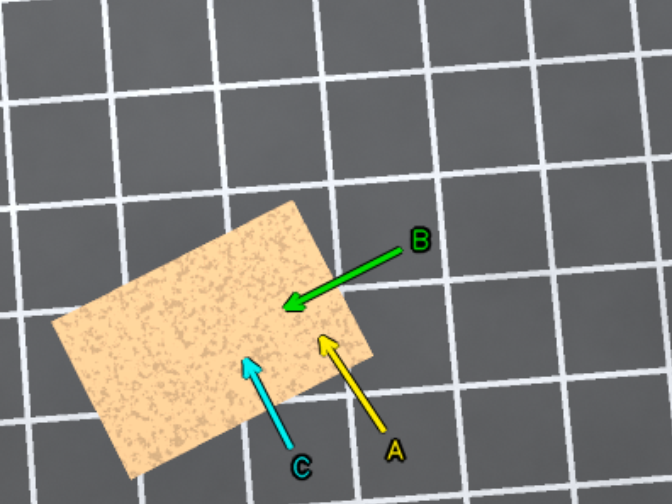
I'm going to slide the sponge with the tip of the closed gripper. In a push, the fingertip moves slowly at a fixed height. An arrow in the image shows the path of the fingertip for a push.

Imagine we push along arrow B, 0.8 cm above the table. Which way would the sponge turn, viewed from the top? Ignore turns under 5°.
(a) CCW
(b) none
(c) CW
b
